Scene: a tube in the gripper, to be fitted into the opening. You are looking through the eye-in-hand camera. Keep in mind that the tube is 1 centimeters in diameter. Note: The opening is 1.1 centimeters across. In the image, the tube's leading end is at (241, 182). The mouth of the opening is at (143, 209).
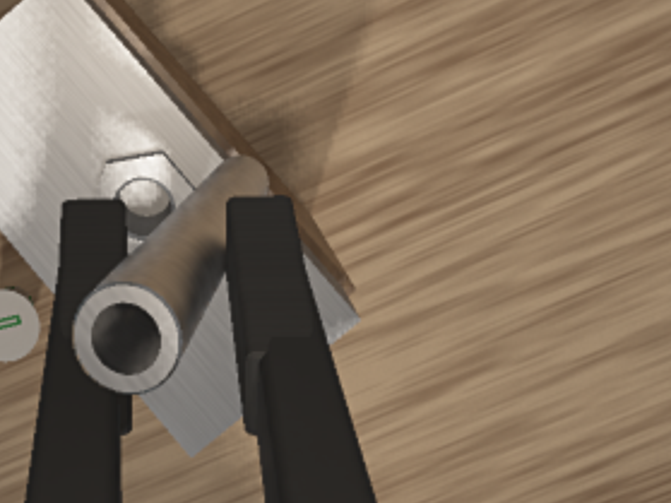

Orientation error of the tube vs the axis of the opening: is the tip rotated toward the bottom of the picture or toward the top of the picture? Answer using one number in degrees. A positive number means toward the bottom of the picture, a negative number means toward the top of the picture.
3
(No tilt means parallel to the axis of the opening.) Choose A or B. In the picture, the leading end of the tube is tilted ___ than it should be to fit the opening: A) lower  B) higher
A
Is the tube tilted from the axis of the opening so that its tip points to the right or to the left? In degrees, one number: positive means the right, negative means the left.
8
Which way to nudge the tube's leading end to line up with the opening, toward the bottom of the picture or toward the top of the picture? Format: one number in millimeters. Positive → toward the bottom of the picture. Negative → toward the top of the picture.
7
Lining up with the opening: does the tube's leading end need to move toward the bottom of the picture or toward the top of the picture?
Down
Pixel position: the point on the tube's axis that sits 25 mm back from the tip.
(228, 199)
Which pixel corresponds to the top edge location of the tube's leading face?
(241, 155)
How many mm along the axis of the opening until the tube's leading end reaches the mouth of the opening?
Hard to tell when looking along the axis: roughly 5 to 29 mm. A side view would help.
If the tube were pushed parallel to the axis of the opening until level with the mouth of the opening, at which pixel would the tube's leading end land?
(239, 175)
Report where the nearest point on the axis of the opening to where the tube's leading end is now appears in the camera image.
(142, 217)
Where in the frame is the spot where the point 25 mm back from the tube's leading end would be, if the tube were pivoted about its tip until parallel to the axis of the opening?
(250, 207)
